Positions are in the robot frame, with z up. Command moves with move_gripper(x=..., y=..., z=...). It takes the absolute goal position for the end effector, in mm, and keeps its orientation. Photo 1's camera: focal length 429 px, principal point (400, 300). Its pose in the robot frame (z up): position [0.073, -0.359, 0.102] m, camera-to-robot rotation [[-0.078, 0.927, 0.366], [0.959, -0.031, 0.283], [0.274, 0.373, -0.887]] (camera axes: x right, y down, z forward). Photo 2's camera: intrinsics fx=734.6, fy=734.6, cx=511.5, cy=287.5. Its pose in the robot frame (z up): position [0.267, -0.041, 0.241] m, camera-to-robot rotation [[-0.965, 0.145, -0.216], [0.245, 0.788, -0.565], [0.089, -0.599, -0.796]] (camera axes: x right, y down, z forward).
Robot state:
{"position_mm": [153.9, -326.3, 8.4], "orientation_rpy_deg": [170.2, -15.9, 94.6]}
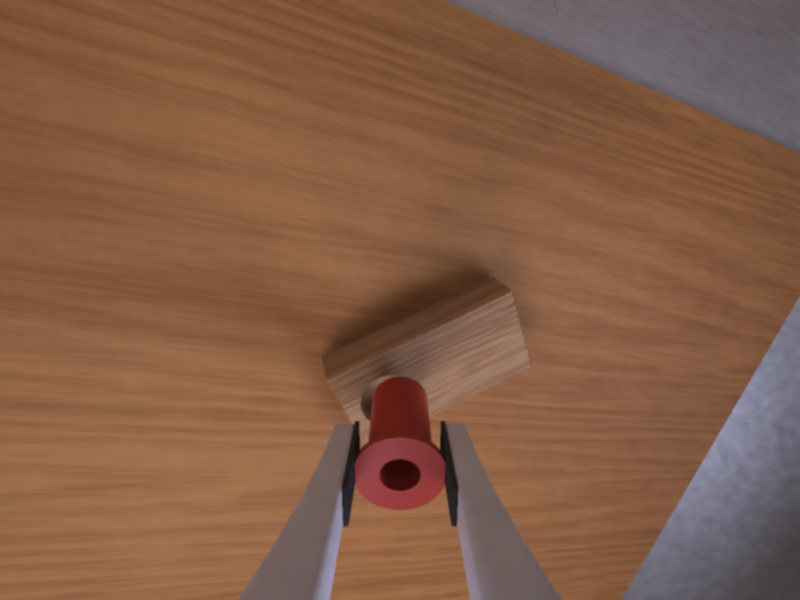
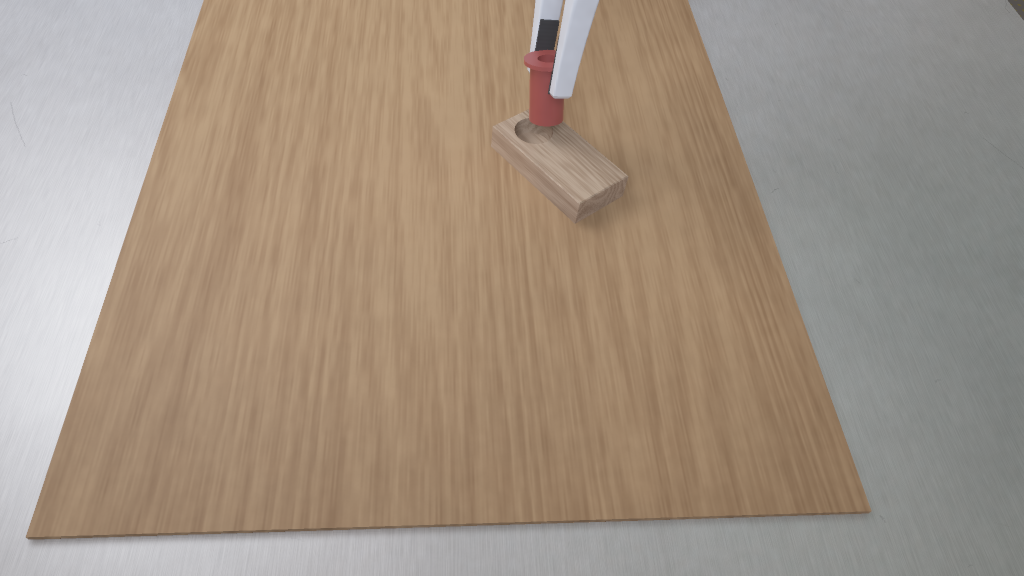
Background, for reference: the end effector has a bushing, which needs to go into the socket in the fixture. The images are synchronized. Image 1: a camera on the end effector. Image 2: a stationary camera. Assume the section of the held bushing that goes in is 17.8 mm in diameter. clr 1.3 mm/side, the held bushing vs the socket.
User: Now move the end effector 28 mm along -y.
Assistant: move_gripper(x=153.9, y=-354.3, z=8.4)
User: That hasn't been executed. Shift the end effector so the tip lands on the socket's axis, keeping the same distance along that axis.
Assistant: move_gripper(x=159.4, y=-327.2, z=8.4)
